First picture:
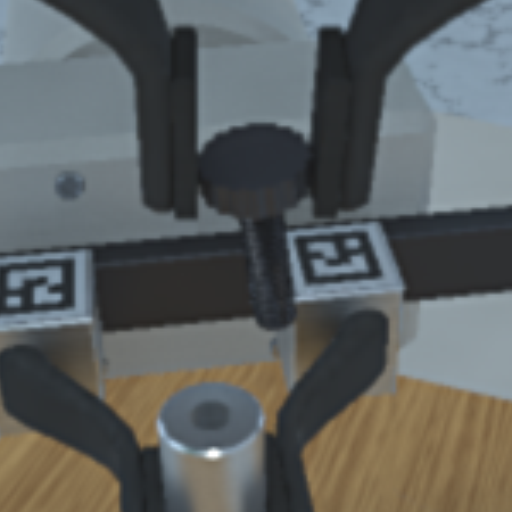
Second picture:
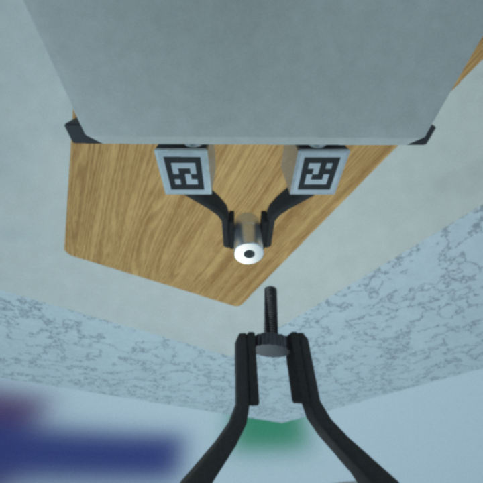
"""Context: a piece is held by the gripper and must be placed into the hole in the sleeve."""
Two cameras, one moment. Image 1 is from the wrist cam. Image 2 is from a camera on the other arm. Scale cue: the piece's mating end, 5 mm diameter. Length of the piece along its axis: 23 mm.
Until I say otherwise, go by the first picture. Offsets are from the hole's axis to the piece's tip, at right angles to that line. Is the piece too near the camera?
Yes
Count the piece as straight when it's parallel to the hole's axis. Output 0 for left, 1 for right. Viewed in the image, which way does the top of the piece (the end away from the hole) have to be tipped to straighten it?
1
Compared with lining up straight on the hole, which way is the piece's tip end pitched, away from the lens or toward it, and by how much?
Away from the lens, 6°
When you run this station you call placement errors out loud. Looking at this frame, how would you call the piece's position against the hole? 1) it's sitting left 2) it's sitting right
2
